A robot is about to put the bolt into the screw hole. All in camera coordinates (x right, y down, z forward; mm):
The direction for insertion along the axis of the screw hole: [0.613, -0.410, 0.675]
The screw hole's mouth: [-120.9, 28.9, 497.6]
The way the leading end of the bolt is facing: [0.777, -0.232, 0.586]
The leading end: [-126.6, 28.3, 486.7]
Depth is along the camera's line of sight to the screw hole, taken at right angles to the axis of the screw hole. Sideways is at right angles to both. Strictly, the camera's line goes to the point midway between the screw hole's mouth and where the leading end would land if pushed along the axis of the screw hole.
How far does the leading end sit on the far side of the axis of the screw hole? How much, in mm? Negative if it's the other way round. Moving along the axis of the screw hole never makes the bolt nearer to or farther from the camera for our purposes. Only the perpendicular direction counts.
-4.7

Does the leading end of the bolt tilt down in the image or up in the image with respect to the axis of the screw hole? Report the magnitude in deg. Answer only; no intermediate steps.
down, 13°

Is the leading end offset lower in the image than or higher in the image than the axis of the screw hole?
higher

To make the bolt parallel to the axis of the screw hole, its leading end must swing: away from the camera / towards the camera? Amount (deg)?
away, 7°
